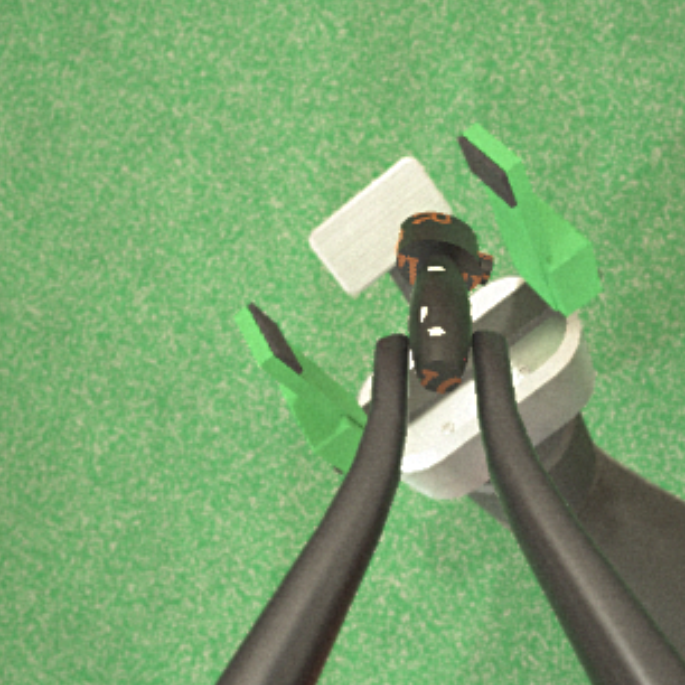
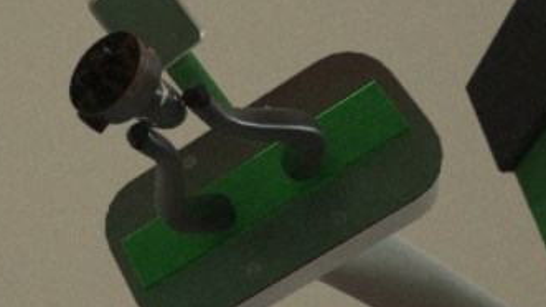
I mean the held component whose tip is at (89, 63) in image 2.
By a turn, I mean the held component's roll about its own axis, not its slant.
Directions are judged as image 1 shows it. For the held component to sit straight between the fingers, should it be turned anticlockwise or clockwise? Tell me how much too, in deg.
Anticlockwise, 20.0°
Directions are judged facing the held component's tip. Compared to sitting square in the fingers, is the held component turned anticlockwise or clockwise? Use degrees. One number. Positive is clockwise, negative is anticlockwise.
-20.0
